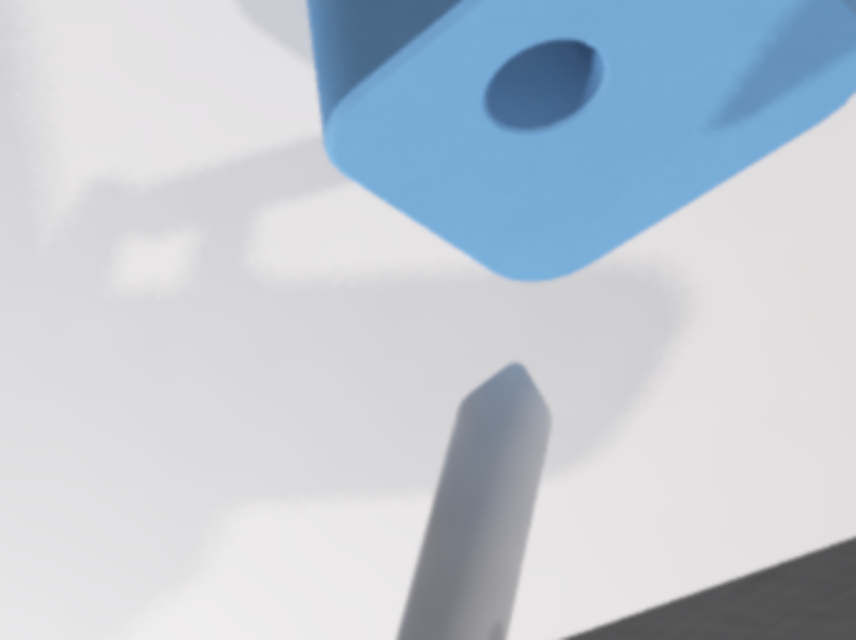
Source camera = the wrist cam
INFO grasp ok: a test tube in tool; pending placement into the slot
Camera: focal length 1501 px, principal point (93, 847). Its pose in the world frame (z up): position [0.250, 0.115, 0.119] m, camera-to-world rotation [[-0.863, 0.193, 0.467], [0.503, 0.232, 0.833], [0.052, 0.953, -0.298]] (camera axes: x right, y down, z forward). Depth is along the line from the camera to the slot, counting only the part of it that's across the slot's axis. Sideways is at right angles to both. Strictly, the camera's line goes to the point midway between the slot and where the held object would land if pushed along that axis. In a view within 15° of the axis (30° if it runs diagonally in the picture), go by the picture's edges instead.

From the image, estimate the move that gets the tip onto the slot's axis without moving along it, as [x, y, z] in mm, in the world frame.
[-10.0, -20.7, 0.0]
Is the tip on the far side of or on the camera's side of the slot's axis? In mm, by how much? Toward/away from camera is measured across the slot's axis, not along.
22.0 mm to the far side
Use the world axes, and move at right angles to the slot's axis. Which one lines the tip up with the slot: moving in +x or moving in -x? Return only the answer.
-x
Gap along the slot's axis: 13.0 mm
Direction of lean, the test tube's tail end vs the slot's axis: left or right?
Left
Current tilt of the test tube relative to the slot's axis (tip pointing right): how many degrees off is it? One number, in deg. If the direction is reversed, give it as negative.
12
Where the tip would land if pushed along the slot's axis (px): (497, 262)
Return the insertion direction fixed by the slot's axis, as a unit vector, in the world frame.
[0.00, 0.00, -1.00]
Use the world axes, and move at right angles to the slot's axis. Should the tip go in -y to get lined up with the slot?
Yes
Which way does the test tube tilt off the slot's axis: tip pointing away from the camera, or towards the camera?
Away
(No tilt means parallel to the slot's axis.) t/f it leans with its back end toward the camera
true
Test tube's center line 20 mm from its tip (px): (484, 499)
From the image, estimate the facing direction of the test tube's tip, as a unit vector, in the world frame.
[-0.14, 0.44, -0.89]
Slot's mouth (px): (545, 88)
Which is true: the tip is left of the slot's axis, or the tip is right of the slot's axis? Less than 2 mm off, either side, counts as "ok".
Left
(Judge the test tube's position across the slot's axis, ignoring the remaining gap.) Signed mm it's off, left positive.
6.7 mm
